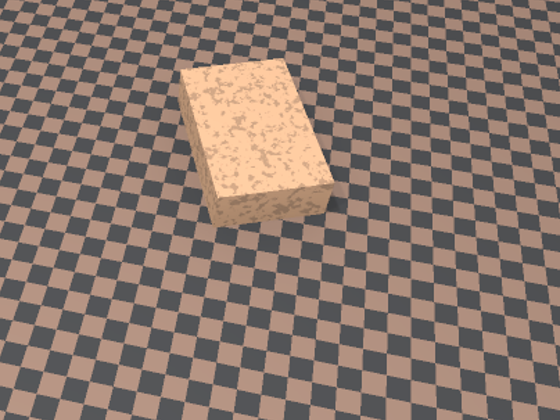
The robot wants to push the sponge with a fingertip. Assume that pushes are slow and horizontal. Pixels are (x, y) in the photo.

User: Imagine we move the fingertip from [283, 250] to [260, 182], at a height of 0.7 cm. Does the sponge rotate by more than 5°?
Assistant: No
